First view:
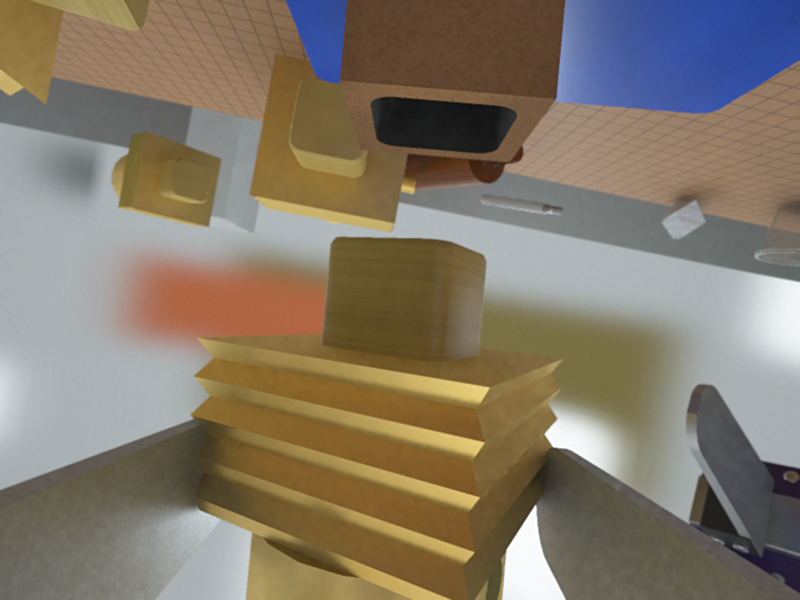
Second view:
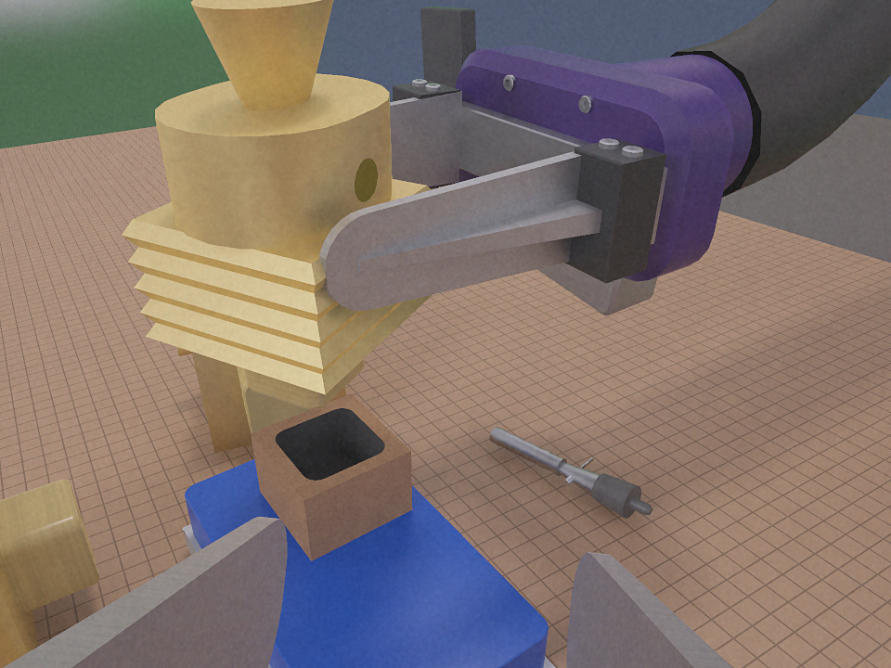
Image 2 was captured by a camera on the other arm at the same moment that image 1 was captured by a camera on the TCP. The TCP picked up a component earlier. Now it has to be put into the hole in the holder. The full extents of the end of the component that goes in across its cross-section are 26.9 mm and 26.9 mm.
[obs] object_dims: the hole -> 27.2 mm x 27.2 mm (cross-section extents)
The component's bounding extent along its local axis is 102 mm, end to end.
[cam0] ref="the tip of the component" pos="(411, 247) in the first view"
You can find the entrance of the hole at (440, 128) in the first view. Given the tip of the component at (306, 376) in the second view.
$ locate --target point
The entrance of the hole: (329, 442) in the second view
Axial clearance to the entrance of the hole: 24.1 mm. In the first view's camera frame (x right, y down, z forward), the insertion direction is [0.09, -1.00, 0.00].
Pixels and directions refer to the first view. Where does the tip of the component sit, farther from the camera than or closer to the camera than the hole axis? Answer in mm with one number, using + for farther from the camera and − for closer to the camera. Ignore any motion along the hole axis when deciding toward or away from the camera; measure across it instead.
+4

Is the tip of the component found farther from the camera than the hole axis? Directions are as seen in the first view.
Yes

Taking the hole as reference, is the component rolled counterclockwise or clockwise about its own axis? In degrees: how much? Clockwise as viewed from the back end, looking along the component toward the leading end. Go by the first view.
Counterclockwise, 27 degrees

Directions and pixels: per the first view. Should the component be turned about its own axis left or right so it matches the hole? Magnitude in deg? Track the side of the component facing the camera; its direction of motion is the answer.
Right, 27 degrees

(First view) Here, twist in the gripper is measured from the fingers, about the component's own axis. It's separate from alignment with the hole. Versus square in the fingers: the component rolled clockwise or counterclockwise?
Counterclockwise

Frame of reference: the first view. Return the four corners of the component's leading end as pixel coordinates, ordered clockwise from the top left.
(326, 236), (444, 238), (488, 256), (389, 252)

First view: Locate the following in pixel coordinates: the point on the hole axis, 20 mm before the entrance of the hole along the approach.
(431, 226)

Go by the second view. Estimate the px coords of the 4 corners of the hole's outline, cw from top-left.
(270, 435), (346, 404), (390, 448), (310, 484)

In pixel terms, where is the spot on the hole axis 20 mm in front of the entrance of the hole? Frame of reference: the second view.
(324, 389)

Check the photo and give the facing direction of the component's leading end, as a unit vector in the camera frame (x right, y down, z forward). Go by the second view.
[-0.01, 0.85, 0.52]

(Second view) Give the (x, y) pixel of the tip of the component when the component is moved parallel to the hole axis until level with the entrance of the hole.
(313, 440)

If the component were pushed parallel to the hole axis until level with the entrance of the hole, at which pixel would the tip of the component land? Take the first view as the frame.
(422, 133)
